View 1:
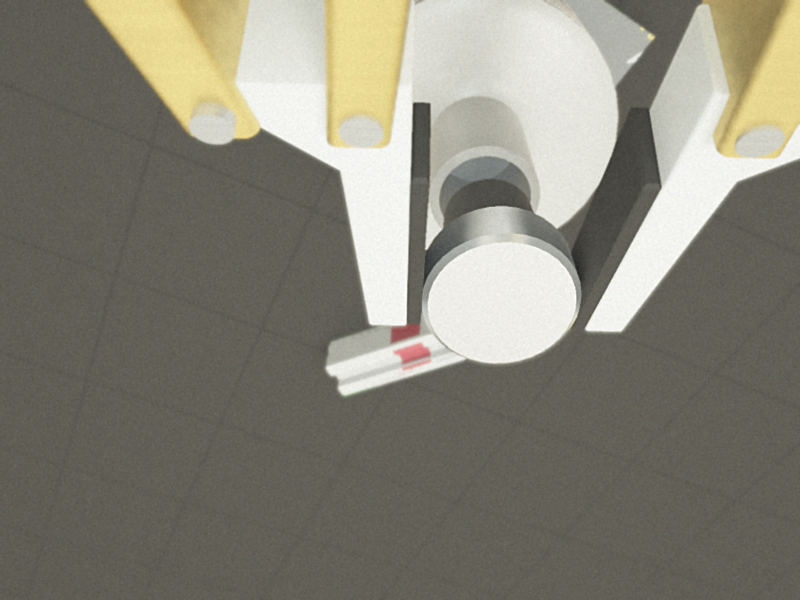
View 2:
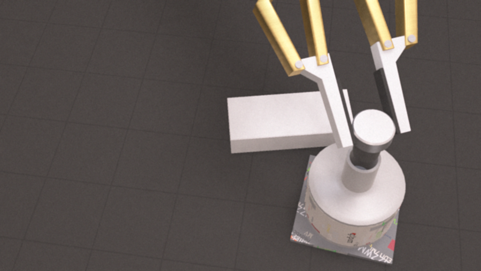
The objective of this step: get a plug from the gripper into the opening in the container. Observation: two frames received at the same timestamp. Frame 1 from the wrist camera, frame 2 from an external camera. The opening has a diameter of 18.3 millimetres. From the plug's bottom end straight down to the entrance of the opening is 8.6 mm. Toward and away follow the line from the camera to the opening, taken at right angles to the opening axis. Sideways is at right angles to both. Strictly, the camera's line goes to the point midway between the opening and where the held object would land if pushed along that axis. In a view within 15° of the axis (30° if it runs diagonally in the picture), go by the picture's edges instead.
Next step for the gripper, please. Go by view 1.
It's lined up and straight, so guide it straight in.

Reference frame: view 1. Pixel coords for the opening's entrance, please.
[484, 198]

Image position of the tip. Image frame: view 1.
[488, 219]

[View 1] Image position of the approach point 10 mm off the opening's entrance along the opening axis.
[488, 223]

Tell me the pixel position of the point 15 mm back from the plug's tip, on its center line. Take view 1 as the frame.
[494, 261]

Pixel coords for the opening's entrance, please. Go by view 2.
[363, 157]

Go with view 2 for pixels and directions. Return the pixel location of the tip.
[366, 150]

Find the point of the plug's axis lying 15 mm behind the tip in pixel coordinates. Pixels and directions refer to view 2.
[370, 137]

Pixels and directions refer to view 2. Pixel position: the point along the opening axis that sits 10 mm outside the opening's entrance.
[366, 149]

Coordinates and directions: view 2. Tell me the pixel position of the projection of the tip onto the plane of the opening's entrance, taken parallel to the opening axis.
[363, 157]

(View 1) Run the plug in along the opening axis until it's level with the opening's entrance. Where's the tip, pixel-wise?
[484, 198]
